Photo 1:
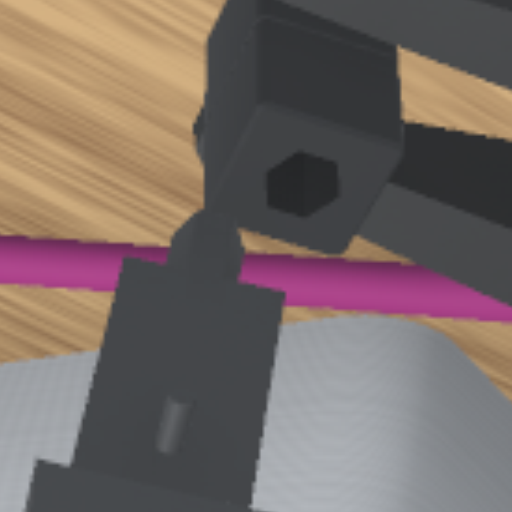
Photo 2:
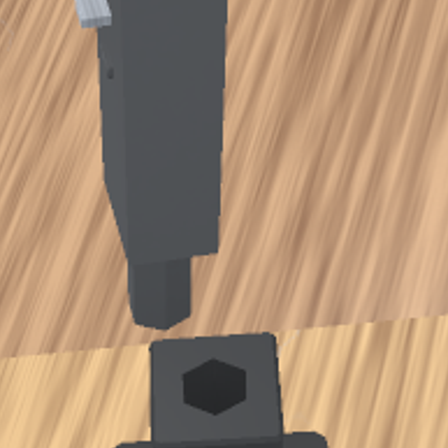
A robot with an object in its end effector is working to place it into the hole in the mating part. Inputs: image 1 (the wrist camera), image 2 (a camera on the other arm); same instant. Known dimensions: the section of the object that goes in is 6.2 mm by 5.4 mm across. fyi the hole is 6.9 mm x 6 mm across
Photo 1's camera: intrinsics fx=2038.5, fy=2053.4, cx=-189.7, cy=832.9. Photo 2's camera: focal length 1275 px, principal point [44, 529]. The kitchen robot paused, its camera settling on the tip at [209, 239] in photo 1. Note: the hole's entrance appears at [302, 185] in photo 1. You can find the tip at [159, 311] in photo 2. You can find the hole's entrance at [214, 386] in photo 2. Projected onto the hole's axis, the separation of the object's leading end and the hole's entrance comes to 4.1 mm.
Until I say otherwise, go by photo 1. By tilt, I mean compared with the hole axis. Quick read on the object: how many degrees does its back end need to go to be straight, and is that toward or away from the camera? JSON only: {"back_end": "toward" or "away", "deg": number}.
{"back_end": "away", "deg": 6.9}
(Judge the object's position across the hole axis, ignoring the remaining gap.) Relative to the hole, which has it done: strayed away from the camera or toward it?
away
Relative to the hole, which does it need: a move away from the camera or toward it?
toward
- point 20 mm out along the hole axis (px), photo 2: [206, 232]
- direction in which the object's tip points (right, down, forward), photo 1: [0.24, -0.73, 0.63]
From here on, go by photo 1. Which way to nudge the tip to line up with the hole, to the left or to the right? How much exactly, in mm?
right, 7.7 mm
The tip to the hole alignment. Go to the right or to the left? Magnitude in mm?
right, 7.7 mm
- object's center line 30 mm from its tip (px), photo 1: [162, 461]
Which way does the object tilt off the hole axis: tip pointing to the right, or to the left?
right
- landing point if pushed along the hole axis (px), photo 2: [162, 339]
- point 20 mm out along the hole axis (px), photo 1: [306, 347]
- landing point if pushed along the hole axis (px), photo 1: [209, 208]
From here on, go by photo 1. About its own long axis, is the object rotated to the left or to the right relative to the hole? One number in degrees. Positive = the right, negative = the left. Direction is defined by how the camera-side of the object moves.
-10.3
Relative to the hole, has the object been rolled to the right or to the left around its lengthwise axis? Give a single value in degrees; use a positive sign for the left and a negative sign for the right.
10.3
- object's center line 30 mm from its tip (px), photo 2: [157, 6]
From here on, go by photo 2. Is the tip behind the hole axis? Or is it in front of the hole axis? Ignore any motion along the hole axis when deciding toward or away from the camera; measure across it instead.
behind
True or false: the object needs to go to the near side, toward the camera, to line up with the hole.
True
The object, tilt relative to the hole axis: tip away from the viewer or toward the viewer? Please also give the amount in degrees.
toward, 8.3°
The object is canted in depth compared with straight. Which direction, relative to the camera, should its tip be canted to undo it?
Away from the camera
